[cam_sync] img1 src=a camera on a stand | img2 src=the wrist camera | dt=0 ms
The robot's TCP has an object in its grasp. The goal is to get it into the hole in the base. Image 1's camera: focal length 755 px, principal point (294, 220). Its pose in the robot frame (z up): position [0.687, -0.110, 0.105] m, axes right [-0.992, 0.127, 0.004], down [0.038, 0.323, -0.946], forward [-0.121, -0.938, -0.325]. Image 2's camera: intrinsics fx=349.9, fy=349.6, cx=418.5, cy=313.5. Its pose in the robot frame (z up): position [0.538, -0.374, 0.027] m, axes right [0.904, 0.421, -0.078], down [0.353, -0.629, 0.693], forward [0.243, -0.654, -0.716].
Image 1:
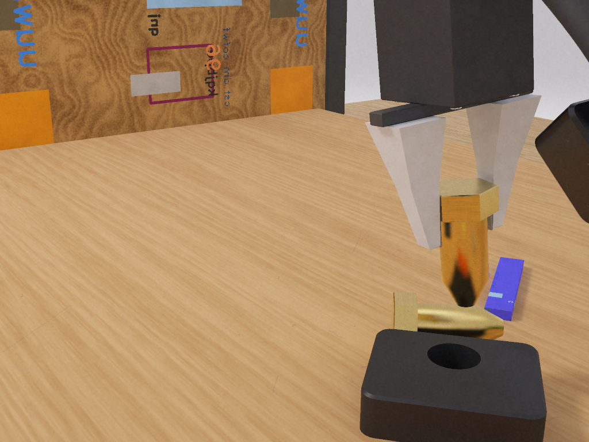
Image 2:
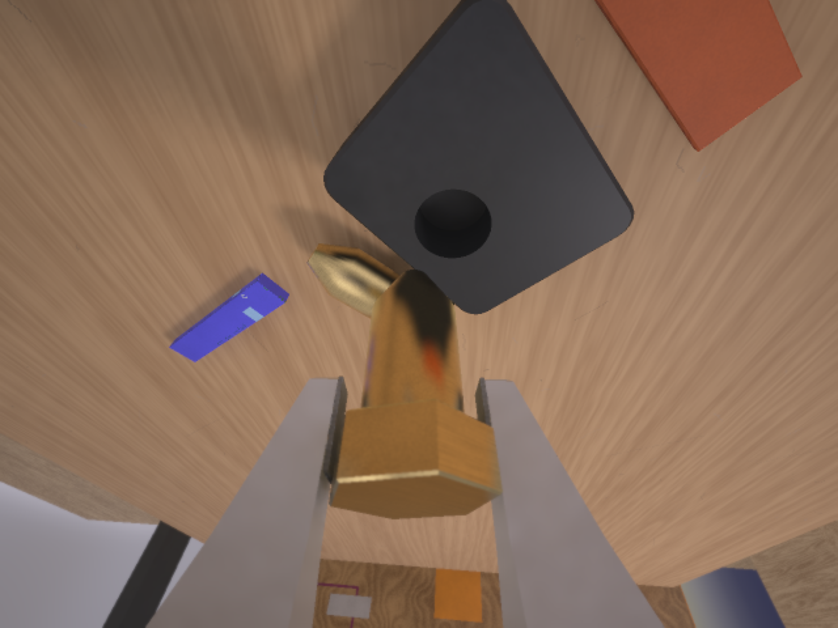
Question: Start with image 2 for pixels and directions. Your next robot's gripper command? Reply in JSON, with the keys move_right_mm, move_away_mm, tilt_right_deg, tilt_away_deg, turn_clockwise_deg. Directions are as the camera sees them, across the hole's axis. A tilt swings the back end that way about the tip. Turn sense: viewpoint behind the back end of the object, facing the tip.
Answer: {"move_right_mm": 10.8, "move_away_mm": -5.8, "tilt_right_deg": -5, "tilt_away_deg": -5, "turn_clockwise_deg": 0}
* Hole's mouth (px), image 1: (453, 355)
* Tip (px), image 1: (466, 303)
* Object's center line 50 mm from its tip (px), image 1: (461, 207)
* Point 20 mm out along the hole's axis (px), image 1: (456, 319)
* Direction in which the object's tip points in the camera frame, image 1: [0.11, 0.95, 0.30]
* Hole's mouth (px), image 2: (452, 226)
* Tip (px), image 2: (414, 281)
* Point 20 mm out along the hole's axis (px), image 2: (451, 260)
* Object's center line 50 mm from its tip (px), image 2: (412, 446)
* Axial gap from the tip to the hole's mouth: 23.6 mm
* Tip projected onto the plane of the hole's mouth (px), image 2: (419, 238)
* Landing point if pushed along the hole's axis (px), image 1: (462, 345)
